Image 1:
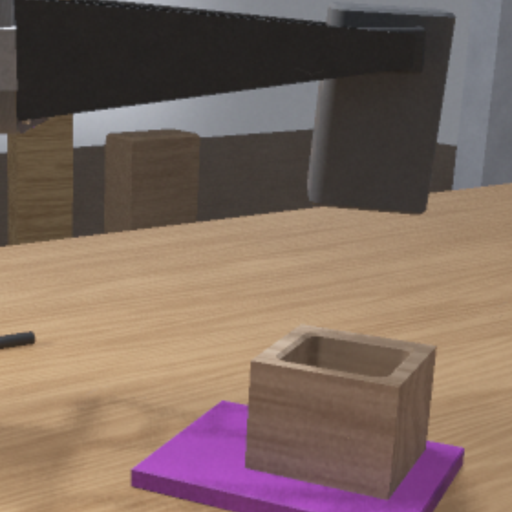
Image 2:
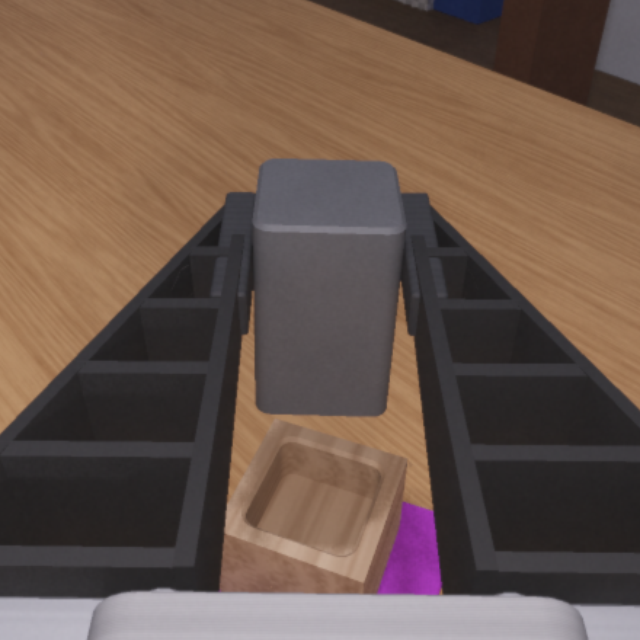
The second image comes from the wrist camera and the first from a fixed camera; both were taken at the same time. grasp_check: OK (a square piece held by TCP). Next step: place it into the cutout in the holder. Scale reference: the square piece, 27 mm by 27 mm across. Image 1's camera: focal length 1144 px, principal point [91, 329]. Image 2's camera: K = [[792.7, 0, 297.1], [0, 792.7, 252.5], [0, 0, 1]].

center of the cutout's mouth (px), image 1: [345, 353]
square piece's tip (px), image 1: [363, 200]
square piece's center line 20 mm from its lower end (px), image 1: [375, 116]
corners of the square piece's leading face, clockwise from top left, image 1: [309, 185], [411, 194], [423, 215], [312, 205]
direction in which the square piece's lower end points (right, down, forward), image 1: [-0.06, 0.95, 0.31]
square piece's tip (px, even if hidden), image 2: [320, 373]
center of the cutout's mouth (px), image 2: [314, 492]
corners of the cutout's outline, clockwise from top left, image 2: [284, 436], [384, 467], [350, 557], [240, 519]
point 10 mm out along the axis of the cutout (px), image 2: [315, 465]
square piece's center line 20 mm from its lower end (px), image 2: [324, 299]
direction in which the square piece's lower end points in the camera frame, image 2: [-0.02, 0.83, 0.55]
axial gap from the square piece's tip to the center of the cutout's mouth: 39 mm
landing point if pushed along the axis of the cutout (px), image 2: [318, 488]
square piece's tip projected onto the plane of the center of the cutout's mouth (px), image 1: [351, 354]
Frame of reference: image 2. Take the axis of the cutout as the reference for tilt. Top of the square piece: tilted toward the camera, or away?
Away
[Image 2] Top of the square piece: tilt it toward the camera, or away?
Toward
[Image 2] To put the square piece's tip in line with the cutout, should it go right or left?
left
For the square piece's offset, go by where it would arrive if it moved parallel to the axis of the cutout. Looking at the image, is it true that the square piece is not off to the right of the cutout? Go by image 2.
No
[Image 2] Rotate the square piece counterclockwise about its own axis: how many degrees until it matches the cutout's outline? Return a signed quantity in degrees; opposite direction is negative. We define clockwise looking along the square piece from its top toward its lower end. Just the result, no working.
-20
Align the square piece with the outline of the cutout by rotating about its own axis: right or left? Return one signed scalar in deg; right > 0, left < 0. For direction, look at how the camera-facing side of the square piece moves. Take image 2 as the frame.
-20
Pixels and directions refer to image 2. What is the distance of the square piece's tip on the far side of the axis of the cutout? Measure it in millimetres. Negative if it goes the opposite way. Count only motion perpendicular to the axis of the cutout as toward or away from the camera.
1
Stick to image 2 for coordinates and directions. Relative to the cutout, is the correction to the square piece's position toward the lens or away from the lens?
Toward the lens
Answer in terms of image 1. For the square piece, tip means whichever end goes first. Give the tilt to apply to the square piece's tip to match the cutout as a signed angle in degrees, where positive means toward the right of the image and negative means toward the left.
+3°
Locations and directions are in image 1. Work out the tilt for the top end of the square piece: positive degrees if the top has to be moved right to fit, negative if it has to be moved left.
-3°
